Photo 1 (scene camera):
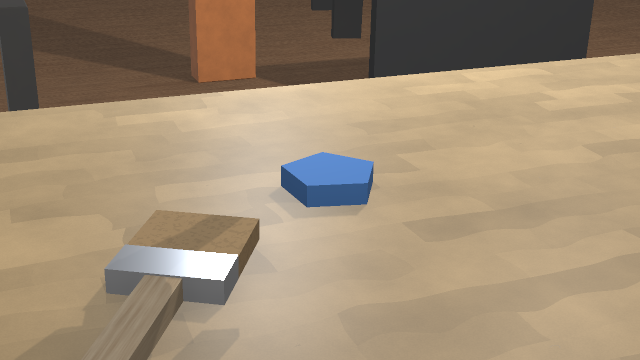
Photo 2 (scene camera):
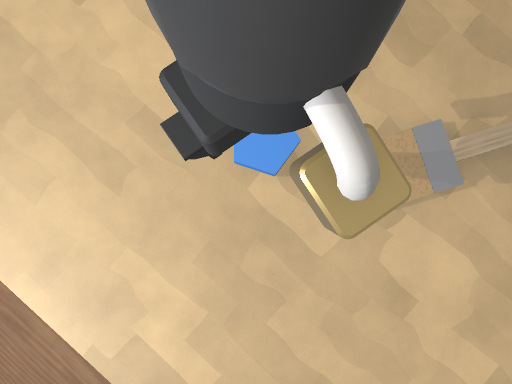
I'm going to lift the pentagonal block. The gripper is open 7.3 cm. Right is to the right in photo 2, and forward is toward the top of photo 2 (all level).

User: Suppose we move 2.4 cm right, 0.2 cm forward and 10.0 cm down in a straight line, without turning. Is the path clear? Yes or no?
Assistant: No
